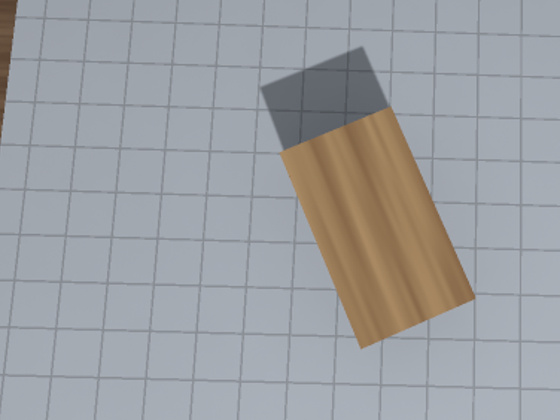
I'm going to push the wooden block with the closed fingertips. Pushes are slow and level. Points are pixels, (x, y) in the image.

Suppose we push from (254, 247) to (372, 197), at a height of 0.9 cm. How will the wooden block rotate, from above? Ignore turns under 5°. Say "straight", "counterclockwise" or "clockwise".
clockwise
